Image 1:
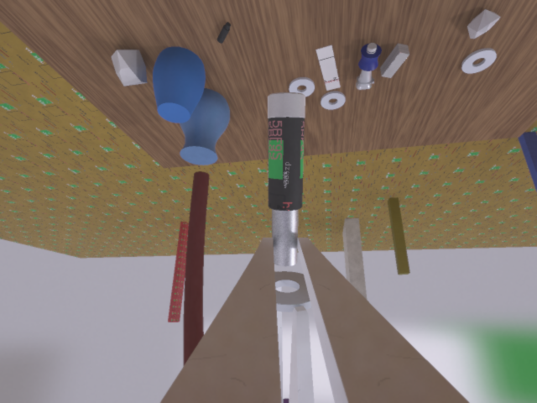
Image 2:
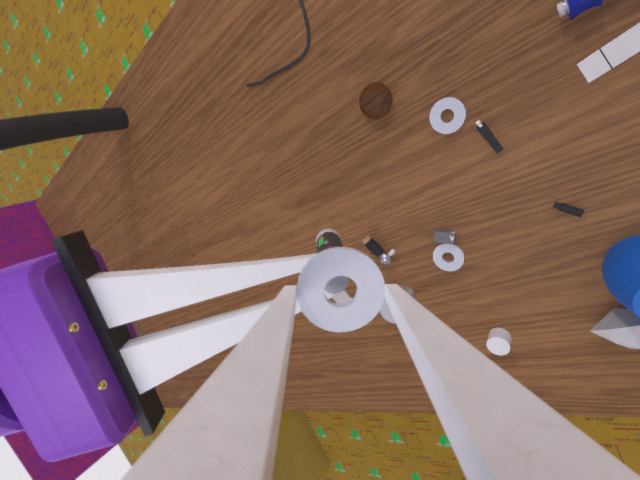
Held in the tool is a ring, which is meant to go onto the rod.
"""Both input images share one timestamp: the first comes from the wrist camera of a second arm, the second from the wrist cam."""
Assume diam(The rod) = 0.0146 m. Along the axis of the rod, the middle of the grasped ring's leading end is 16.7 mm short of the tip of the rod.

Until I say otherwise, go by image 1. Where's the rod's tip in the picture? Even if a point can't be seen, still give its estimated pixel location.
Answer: (284, 261)
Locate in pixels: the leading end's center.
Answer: (286, 285)
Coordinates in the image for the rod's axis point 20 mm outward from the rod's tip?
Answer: (284, 293)
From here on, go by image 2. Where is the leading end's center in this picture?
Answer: (340, 288)
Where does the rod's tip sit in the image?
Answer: (334, 280)
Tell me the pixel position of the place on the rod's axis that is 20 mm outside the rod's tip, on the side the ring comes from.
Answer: (336, 295)
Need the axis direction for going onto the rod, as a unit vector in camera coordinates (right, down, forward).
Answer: [-0.01, -0.23, 0.97]
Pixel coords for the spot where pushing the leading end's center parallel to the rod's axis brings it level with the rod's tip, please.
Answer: (338, 276)
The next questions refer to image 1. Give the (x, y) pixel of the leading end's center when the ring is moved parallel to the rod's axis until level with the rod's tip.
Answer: (286, 259)
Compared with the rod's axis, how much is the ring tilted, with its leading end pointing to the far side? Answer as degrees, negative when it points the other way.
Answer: 0
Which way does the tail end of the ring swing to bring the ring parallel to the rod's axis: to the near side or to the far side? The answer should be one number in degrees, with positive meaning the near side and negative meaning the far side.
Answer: 0
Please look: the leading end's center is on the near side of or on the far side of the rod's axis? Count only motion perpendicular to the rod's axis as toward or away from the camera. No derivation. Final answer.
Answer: far side
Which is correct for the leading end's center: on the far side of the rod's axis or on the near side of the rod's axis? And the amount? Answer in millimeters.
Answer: 3 mm to the far side
